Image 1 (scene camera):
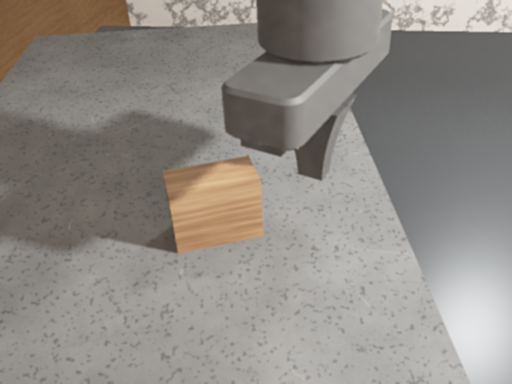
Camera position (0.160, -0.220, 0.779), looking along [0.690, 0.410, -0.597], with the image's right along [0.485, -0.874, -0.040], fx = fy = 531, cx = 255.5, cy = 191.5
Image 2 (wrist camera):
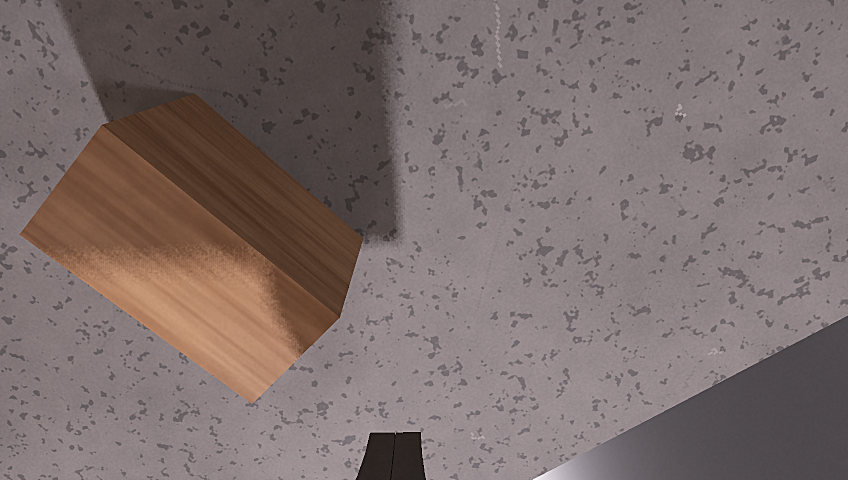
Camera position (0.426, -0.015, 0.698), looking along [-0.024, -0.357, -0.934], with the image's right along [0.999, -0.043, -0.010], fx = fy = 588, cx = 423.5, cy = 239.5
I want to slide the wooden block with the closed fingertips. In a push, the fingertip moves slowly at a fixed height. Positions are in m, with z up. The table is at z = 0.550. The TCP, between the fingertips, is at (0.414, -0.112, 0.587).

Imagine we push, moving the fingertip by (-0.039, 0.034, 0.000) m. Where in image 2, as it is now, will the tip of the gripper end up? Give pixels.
(208, 336)

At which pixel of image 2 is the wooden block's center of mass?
(221, 236)

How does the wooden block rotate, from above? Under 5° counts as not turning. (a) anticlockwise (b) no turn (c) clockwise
c
